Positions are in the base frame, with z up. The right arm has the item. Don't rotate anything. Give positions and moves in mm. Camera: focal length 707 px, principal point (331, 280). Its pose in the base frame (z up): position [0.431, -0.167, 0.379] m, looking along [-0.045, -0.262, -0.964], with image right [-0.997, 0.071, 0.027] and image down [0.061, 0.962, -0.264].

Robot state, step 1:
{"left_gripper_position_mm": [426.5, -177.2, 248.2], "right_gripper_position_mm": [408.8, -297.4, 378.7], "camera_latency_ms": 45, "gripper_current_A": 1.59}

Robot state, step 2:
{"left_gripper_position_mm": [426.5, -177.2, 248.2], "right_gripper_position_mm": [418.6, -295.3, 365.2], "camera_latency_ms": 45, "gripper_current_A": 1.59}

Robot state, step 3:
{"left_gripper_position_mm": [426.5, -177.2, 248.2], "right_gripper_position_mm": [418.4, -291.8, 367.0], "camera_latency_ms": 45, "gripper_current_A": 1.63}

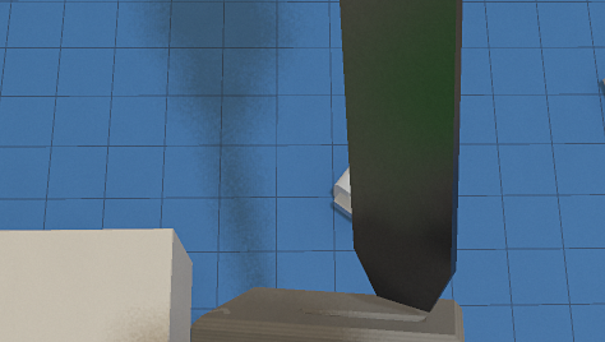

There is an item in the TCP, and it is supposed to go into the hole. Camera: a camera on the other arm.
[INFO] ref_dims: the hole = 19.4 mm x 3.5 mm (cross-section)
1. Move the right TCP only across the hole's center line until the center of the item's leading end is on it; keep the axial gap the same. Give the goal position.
[425.0, -292.9, 366.0]
